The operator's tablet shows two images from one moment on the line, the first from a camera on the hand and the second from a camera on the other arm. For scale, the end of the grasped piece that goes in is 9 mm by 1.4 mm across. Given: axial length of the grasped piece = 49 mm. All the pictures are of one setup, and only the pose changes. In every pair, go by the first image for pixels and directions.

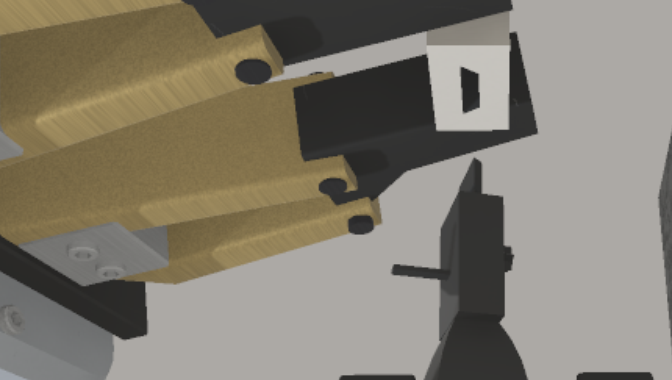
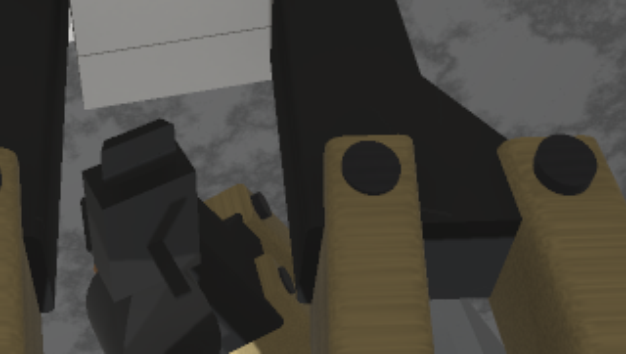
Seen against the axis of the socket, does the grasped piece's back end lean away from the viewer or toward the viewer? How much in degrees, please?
0°

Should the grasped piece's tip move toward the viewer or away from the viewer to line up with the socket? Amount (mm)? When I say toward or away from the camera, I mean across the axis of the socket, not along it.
Toward, 4.5 mm

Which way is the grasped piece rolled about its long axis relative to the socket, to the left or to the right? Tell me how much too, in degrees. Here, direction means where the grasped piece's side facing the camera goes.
Right, 16°

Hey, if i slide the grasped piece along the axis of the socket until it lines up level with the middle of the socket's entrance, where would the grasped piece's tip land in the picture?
(470, 109)

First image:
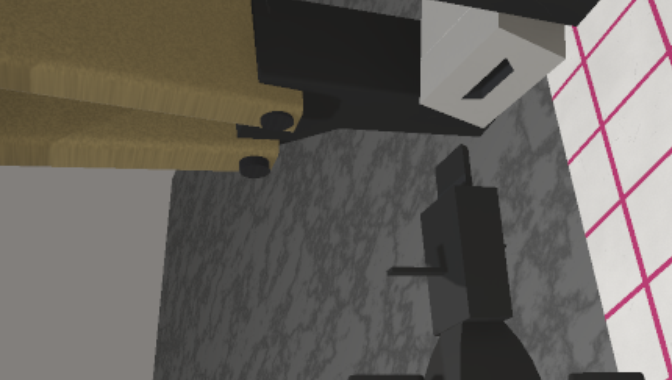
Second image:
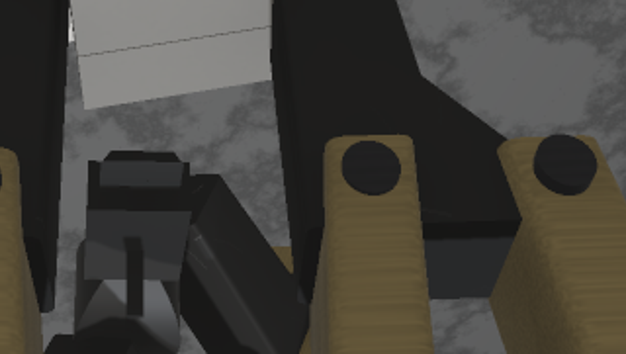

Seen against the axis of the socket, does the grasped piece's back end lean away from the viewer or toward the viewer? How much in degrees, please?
Away, 10°

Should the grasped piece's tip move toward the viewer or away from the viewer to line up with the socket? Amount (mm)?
Toward, 1.6 mm

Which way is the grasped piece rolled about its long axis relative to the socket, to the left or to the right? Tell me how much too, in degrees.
Left, 8°

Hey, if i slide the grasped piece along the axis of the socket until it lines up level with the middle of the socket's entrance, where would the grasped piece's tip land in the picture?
(452, 88)

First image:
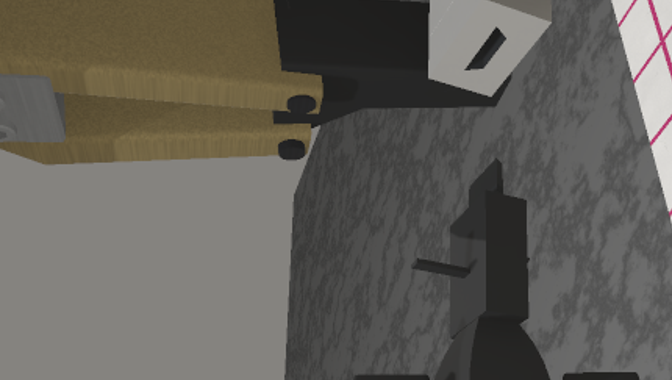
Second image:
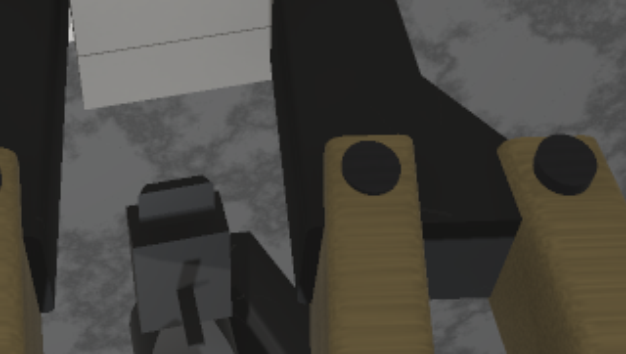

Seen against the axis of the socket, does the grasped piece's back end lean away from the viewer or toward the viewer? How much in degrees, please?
0°

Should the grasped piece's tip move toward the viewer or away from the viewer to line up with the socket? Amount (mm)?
Toward, 0.4 mm

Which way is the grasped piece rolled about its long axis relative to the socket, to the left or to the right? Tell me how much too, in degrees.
0°

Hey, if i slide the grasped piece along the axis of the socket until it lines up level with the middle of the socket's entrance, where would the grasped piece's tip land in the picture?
(486, 53)
